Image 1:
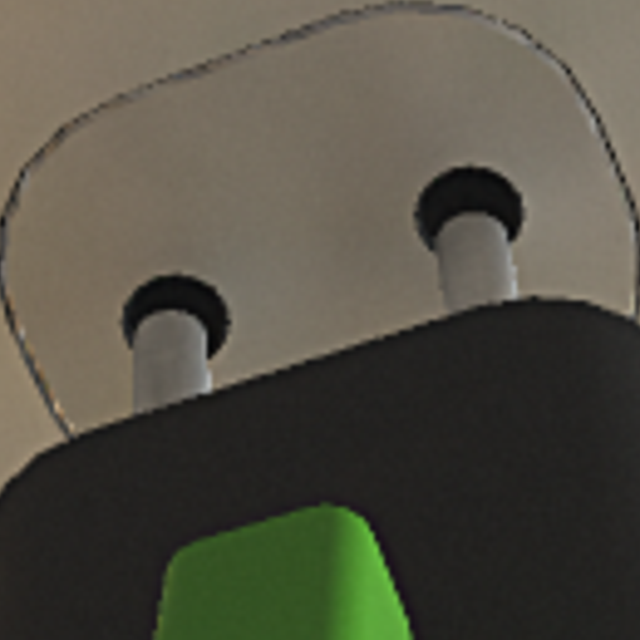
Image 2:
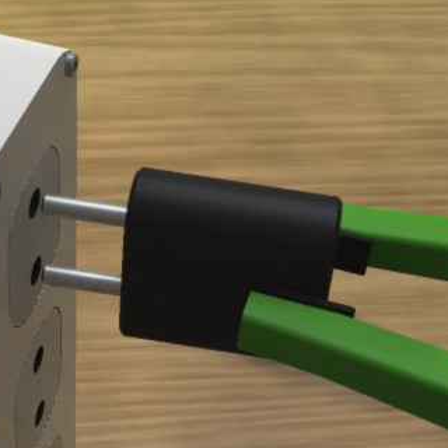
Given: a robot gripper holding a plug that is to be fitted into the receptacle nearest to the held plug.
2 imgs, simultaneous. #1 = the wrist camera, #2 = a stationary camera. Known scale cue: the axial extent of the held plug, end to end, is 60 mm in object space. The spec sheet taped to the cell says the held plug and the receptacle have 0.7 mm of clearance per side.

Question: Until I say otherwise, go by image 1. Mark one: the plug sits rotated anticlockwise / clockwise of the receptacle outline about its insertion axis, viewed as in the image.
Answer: clockwise
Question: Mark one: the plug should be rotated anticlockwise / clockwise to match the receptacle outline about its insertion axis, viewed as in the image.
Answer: anticlockwise
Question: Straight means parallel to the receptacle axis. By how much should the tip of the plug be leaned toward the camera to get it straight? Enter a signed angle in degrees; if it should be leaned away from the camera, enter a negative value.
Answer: -6°
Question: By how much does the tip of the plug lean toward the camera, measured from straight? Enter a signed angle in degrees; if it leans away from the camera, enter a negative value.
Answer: 6°
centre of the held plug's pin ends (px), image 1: (319, 287)
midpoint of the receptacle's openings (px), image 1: (321, 268)
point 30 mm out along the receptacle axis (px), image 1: (331, 571)
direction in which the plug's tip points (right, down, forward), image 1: [-0.07, -0.39, 0.92]
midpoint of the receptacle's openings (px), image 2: (35, 237)
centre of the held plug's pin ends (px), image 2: (43, 239)
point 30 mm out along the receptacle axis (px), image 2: (174, 271)
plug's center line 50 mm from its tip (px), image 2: (282, 276)
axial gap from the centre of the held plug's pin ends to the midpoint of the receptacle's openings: 1.6 mm
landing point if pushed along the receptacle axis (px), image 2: (35, 238)
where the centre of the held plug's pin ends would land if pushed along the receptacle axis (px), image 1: (319, 273)
